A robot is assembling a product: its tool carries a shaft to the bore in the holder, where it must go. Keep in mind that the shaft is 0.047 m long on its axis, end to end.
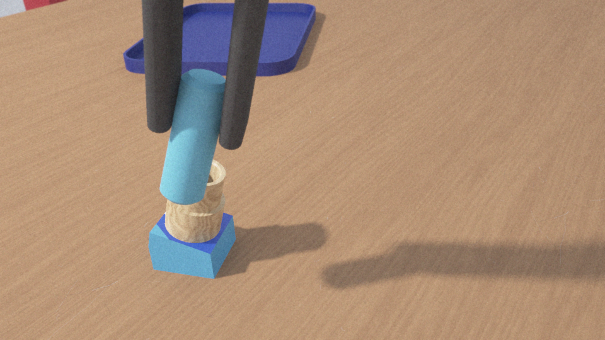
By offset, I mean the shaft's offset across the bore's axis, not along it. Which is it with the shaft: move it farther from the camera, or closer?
Move it farther from the camera, 29.6 mm.

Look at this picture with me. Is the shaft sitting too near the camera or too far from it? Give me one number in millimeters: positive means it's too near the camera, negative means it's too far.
+29.6 mm

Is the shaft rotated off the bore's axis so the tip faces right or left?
Left

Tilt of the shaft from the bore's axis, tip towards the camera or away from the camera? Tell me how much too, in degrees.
Towards, 6°

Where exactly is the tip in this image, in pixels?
(181, 195)

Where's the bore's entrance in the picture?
(200, 170)

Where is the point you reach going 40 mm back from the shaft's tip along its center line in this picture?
(203, 95)

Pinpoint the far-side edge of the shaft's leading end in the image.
(182, 187)

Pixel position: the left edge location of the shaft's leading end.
(164, 192)

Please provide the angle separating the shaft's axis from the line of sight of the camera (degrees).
57°

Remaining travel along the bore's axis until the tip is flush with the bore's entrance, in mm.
9.2 mm

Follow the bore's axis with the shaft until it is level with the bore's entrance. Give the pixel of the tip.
(179, 214)

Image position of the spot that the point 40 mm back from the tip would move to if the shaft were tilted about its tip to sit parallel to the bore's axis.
(193, 99)
